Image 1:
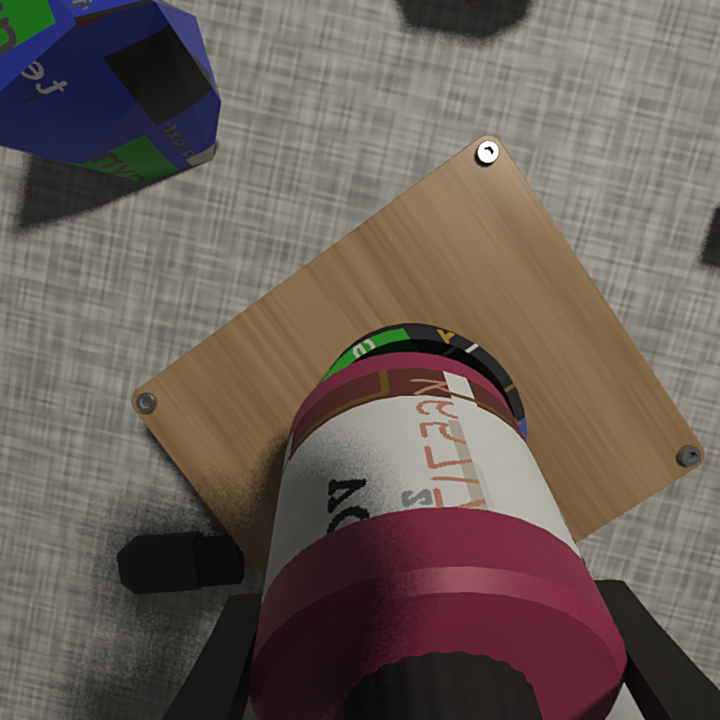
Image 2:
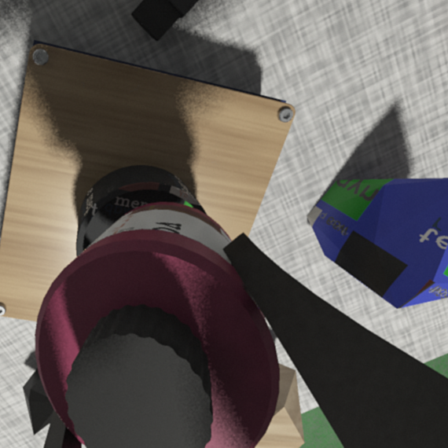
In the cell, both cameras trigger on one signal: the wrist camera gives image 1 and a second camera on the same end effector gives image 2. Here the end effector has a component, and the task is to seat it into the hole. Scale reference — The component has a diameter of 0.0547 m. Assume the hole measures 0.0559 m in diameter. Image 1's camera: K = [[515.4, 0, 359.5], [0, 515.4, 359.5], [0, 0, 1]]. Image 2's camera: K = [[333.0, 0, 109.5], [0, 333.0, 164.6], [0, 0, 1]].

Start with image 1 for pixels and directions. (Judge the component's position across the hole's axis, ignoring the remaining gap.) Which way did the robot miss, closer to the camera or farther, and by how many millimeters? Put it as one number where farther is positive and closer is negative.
-4 mm
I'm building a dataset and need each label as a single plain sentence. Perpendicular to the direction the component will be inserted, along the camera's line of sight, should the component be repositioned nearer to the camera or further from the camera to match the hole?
It should be repositioned further from the camera.
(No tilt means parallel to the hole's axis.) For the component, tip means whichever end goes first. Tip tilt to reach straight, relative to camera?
22° away from the camera.
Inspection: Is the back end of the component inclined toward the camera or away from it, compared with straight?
The back end is inclined 22° away from the camera.
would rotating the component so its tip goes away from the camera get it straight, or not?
yes
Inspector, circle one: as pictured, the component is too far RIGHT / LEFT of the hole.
Left
